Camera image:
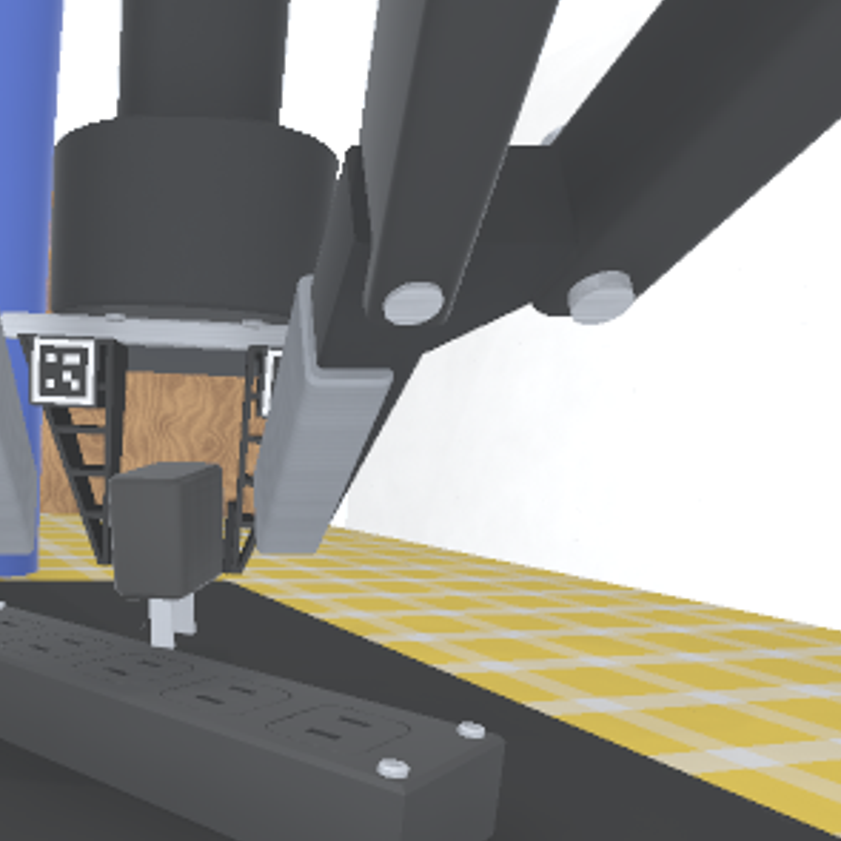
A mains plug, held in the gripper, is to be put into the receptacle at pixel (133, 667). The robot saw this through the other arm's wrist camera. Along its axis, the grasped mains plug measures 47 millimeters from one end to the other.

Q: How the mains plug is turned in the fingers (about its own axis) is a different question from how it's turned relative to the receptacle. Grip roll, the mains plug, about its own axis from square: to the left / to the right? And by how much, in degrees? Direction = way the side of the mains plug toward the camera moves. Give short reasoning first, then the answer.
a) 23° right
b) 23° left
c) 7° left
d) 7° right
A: Across its leading end, its midline runs from (163, 638) to (183, 641)
Square in the fingers, that would run from (162, 640) to (185, 639)
So it's rolled about 23° to the left
So: b
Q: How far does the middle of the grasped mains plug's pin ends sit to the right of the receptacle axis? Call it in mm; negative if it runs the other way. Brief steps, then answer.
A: Leading end at (173, 640), receptacle at (133, 667)
Gap along the axis ≈ 4.8 mm
Pushed straight in, it lands at (172, 656)
Its miss has a component of 38.5 px to the right
Scale that way ≈ 3.68 px/mm
Offset = 38.5 / 3.68 = 10.5 mm
So: 10.5
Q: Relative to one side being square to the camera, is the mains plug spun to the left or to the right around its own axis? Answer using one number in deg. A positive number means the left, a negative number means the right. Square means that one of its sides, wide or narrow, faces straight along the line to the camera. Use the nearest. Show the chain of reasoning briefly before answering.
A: Across its leading end, its midline runs from (163, 638) to (183, 641)
Square to the camera, that would run from (162, 640) to (185, 639)
So it's rolled about 28° to the left
So: 28
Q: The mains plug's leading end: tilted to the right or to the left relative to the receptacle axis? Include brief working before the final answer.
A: Leading end at (173, 640)
30 mm back along its center line: (169, 534)
If it were straight, that would be at (179, 532)
The difference has a component of 10.4 px to the left
At about 3.7 px/mm, that's 10.4 / 3.7 = 2.8 mm
Its rear end leans asin(2.8 / 30) = 5° that way, so its leading end points to the right
So: right
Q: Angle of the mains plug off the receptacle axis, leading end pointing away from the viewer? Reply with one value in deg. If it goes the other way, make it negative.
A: 6
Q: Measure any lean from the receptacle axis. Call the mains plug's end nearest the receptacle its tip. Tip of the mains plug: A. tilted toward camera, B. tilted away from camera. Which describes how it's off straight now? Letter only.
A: B
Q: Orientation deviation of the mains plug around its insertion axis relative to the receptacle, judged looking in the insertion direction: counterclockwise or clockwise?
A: counterclockwise
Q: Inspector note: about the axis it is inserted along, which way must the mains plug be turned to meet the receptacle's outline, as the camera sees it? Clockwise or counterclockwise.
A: clockwise
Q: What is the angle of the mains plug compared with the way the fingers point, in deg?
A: 7°
